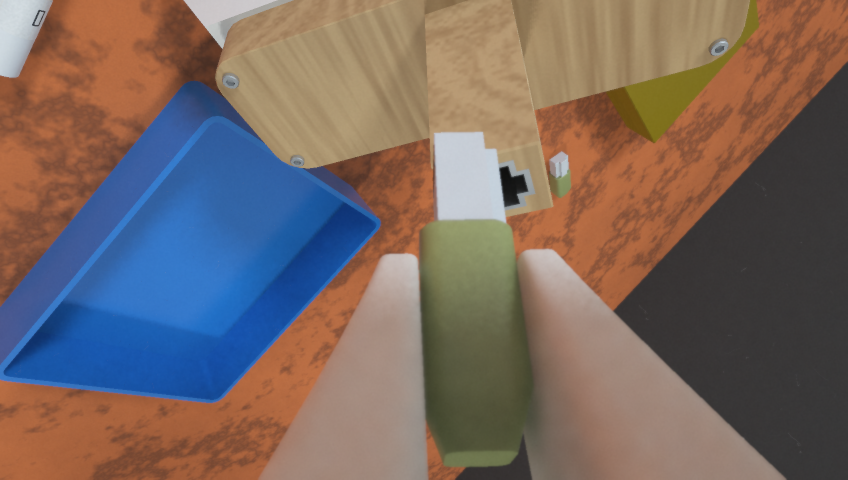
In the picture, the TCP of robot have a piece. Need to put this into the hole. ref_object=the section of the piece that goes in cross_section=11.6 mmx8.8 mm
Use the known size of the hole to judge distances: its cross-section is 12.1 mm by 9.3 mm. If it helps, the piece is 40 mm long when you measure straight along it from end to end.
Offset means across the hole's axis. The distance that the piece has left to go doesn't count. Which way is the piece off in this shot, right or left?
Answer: It's off to the left.
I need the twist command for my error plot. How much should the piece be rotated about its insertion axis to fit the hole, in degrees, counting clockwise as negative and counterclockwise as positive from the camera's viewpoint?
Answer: 19°
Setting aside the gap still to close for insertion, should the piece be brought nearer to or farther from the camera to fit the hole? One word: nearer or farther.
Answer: farther
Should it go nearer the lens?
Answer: No
